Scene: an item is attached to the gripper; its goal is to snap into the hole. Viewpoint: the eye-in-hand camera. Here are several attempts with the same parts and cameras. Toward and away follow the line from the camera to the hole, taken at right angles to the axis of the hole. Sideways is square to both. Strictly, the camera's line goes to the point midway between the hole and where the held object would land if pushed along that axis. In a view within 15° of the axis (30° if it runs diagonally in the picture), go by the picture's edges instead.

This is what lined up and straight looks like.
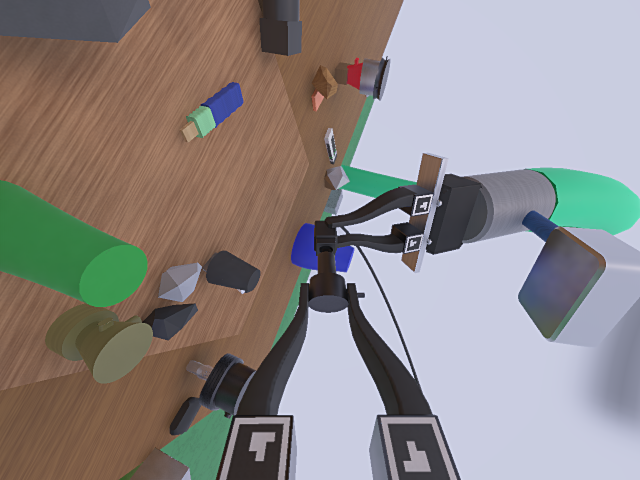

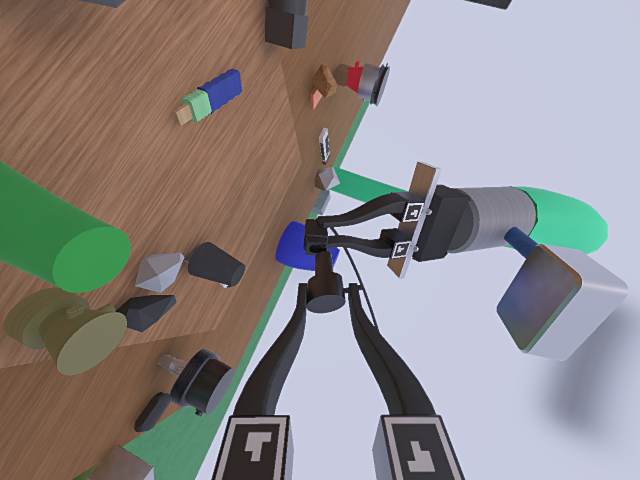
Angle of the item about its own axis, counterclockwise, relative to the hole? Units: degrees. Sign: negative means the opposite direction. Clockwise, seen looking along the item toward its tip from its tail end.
21
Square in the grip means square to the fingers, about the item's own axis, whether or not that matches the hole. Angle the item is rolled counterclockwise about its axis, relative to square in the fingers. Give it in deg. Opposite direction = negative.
15
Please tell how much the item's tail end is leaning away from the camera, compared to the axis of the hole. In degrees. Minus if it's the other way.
0
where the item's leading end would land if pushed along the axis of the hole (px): (323, 251)
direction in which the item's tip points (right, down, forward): [-0.02, -0.50, 0.86]

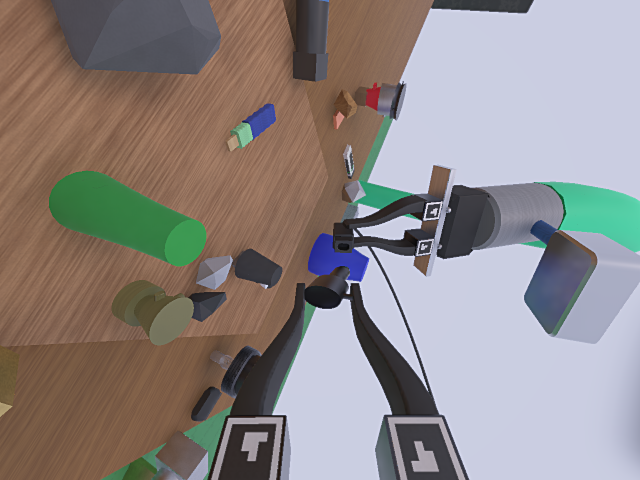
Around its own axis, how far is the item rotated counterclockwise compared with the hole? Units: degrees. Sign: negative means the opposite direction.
0
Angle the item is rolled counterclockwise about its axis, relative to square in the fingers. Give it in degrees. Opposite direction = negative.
-3
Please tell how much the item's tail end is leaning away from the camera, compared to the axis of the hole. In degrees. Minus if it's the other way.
-16
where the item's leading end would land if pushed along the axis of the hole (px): (343, 252)
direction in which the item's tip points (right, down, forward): [0.32, -0.18, 0.93]

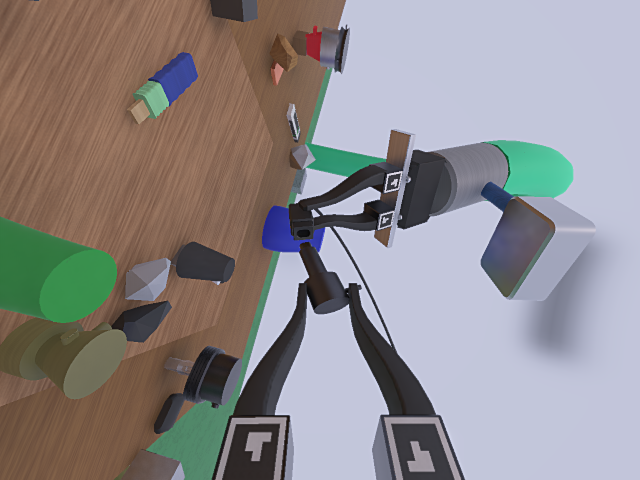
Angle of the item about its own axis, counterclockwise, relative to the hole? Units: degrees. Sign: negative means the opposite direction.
0
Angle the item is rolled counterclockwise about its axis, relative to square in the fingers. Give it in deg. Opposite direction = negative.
-2
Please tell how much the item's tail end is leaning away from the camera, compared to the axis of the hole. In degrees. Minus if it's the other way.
7
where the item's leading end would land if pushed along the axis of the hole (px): (303, 237)
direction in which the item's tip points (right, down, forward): [-0.33, -0.62, 0.71]

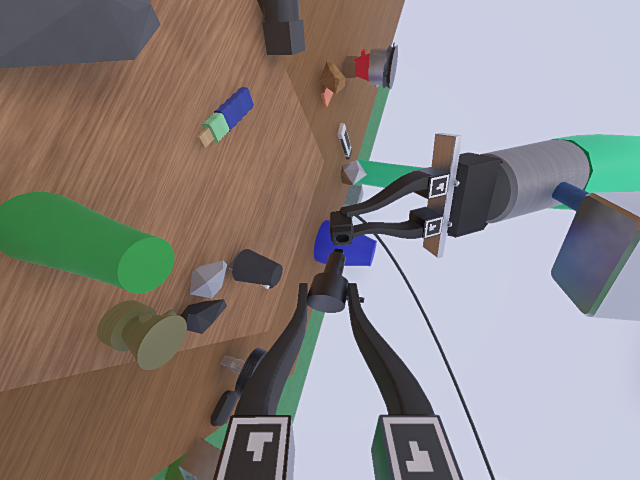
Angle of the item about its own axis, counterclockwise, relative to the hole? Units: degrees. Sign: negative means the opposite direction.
-7
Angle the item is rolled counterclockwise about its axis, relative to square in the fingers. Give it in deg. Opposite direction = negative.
0
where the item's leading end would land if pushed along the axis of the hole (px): (338, 244)
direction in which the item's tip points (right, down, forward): [0.20, -0.50, 0.84]

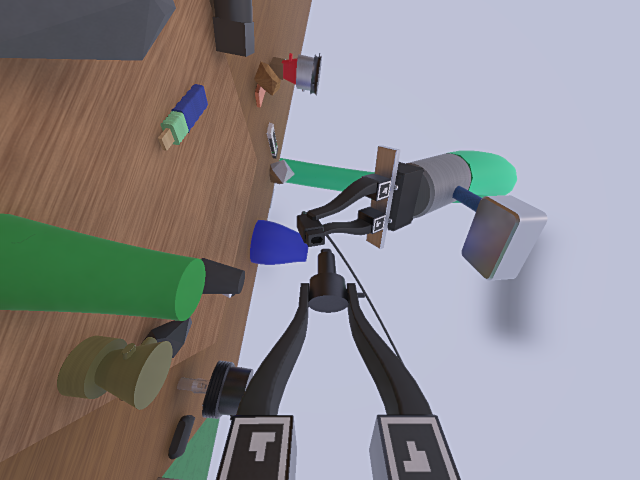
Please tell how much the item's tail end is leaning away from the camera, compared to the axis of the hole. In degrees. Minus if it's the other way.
-9
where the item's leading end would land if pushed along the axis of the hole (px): (316, 235)
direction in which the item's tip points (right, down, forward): [0.00, -0.50, 0.86]

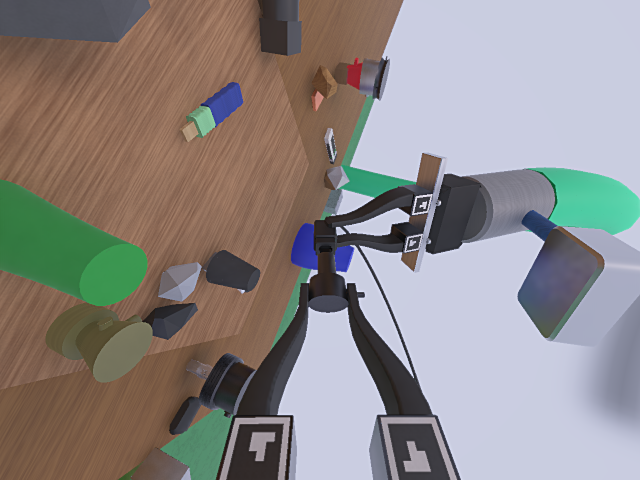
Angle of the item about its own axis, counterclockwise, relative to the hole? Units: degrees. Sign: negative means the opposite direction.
0
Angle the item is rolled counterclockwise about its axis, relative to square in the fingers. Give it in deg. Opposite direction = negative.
0
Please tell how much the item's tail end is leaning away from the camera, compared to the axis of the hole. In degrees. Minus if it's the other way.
0
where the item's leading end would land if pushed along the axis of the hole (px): (325, 249)
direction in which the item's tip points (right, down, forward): [-0.01, -0.50, 0.87]

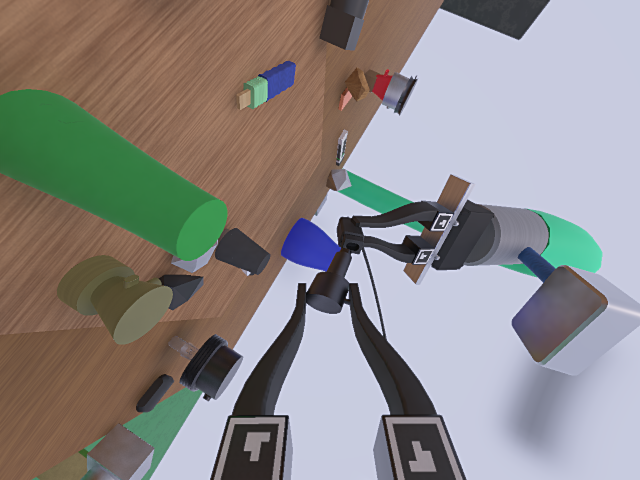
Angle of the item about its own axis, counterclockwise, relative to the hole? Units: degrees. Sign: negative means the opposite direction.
7
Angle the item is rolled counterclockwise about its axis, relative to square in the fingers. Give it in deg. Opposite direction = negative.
-5
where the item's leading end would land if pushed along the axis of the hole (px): (345, 245)
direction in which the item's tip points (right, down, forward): [0.33, -0.51, 0.80]
